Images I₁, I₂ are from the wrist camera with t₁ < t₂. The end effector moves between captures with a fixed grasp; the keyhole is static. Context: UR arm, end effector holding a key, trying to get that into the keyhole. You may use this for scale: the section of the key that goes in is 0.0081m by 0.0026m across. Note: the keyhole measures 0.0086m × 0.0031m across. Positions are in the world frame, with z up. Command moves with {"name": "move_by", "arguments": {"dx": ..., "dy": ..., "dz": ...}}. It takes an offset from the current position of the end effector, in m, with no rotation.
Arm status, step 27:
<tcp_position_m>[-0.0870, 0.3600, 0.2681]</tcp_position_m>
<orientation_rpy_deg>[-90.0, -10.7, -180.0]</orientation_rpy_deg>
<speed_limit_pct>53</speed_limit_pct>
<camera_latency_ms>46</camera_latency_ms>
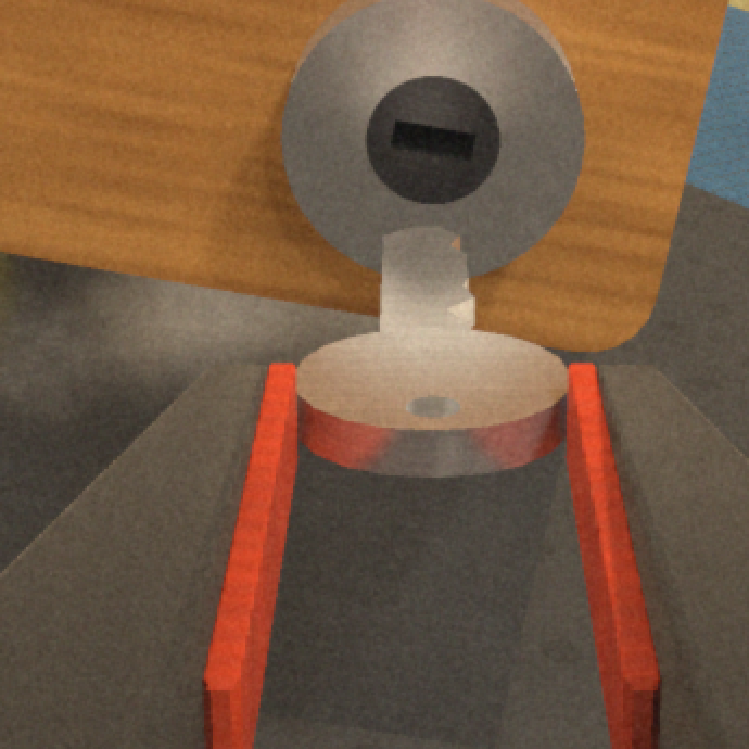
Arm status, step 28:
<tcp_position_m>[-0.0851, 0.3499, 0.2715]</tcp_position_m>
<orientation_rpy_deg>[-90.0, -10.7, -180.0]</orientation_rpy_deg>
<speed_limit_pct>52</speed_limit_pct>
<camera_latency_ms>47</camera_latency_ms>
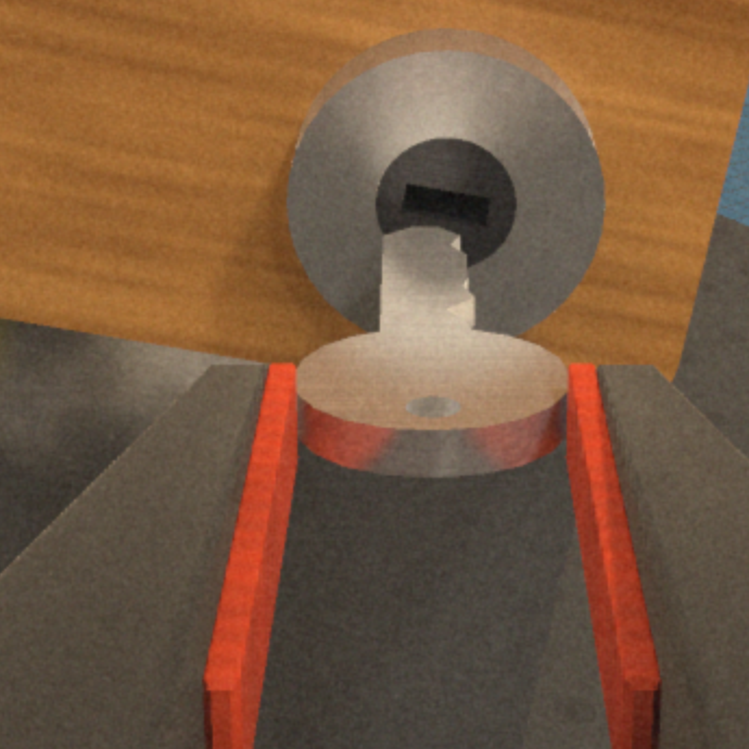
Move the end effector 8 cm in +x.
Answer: {"name": "move_by", "arguments": {"dx": 0.0800, "dy": 0.0000, "dz": 0.0000}}
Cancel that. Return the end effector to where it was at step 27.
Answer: {"name": "move_by", "arguments": {"dx": -0.0019, "dy": 0.0101, "dz": -0.0034}}
